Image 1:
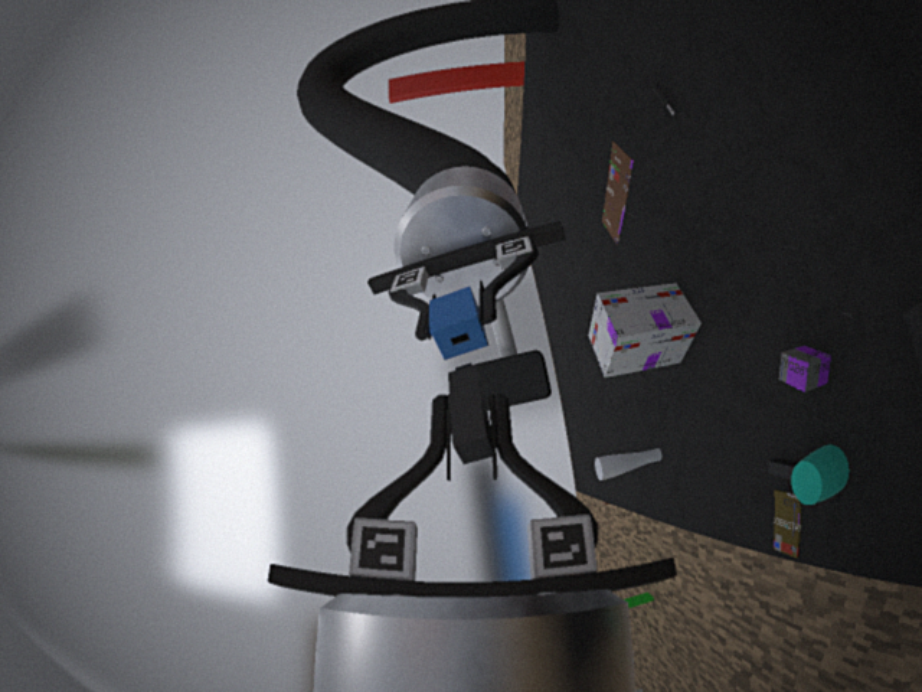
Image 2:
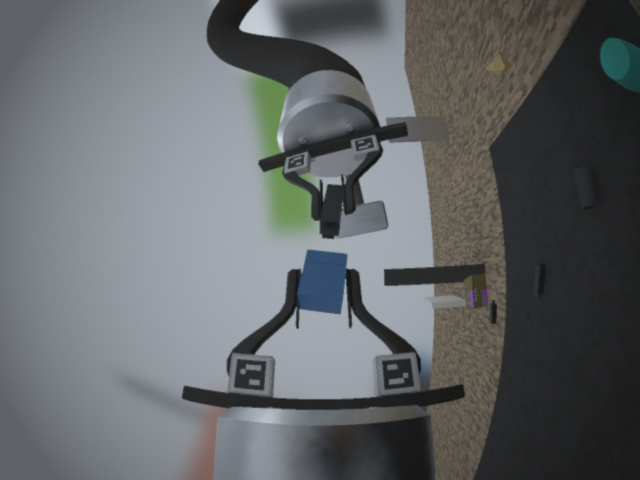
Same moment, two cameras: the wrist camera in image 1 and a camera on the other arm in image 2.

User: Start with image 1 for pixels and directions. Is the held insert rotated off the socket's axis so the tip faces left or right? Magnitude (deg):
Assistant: 1° right
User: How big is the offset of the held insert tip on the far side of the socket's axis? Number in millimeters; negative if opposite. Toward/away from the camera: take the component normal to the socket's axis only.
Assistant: 5.0
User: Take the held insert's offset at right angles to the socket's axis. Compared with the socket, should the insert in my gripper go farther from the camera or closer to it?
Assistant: It should go closer to the camera.
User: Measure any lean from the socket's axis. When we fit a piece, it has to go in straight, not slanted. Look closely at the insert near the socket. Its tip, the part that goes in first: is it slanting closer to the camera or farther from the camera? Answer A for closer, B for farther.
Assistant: B
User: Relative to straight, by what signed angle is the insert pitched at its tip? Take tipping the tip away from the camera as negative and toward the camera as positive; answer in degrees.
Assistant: -2°
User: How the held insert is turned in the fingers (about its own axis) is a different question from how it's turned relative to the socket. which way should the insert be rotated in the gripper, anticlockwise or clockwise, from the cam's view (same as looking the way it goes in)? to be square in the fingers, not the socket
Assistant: clockwise
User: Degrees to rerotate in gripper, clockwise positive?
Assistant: +18°
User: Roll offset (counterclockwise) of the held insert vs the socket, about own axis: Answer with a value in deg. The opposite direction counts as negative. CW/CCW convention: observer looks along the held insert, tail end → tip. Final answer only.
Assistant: -1
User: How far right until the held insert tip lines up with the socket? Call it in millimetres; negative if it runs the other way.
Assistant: -0.2
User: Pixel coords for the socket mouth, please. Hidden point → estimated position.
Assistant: (460, 339)
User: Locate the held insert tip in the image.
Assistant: (464, 367)
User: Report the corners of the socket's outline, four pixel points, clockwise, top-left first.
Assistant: (450, 338), (466, 333), (469, 339), (453, 344)
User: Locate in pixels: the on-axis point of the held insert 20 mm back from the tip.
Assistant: (469, 405)
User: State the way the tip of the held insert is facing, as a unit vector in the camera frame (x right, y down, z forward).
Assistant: [-0.07, -0.57, 0.82]
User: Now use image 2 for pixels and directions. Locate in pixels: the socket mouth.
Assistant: (327, 260)
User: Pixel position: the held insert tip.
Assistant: (328, 236)
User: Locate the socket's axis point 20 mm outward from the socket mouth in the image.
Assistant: (331, 231)
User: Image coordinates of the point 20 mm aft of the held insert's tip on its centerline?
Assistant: (332, 211)
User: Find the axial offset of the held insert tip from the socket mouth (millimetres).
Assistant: 11.2
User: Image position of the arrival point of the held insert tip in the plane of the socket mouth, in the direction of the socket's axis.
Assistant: (325, 254)
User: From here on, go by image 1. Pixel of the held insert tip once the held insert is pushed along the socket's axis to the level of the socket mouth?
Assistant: (461, 349)
